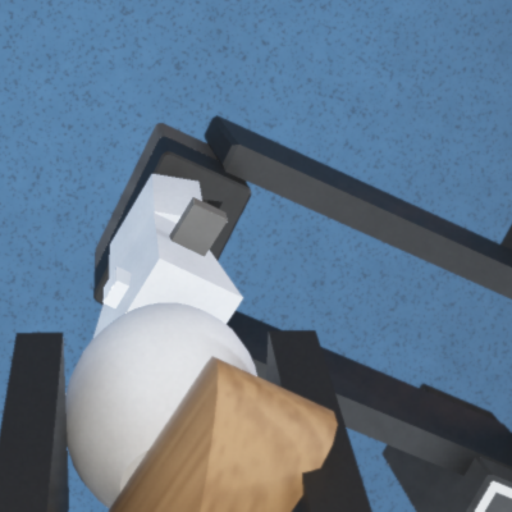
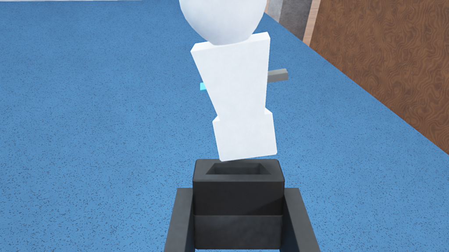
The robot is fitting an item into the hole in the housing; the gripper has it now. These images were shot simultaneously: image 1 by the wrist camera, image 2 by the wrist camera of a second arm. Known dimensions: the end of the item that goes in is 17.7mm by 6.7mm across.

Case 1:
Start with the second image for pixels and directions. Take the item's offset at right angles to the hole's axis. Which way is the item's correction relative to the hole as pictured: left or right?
Left
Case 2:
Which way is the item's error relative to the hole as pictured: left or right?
Right
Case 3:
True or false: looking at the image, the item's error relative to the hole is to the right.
True
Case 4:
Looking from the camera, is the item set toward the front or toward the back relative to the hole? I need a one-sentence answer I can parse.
It is set toward the back.
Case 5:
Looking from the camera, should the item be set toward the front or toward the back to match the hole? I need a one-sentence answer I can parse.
It should be set toward the front.
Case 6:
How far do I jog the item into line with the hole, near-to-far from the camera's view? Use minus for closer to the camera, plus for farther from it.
-5.7 mm
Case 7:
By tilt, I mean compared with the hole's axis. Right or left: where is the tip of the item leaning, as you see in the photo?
right
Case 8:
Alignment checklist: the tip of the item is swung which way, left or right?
right
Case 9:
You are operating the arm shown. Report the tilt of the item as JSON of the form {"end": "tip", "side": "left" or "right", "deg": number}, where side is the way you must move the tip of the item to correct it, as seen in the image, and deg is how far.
{"end": "tip", "side": "left", "deg": 9}
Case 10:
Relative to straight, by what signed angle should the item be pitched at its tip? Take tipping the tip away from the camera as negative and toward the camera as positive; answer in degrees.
+4°
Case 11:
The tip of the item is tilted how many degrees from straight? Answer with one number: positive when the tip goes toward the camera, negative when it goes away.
-4°
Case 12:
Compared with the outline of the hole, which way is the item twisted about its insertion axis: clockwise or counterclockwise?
It's twisted clockwise.
